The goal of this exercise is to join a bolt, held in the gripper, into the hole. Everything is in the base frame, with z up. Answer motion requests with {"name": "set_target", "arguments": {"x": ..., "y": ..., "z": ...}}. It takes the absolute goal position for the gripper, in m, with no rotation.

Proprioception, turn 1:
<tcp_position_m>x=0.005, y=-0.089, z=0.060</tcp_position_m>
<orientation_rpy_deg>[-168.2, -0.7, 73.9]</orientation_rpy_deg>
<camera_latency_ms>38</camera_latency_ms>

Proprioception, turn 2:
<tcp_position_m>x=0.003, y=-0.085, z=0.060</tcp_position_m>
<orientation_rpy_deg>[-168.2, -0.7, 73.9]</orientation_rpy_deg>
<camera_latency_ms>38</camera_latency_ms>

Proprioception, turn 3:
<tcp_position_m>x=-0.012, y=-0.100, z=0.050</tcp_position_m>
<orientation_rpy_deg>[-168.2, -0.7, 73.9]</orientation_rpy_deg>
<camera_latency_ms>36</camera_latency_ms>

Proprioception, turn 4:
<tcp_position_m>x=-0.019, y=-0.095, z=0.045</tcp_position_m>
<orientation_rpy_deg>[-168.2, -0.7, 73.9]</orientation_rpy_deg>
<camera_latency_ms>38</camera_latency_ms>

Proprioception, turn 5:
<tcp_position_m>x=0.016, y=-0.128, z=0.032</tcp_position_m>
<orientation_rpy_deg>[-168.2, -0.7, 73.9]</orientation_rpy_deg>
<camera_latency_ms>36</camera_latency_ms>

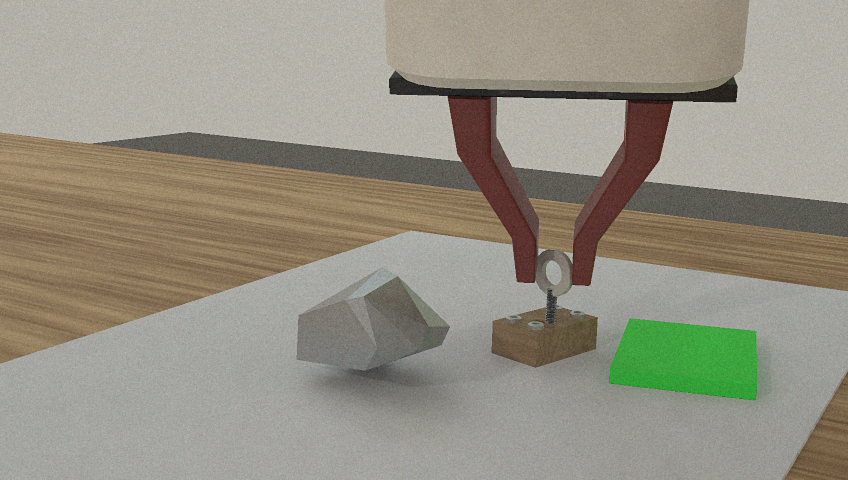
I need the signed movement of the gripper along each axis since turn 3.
x=0.028, y=-0.028, z=-0.018

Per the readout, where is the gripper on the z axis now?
0.032

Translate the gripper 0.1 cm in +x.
{"name": "set_target", "arguments": {"x": 0.017, "y": -0.128, "z": 0.032}}

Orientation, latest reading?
[-168.2, -0.7, 73.9]
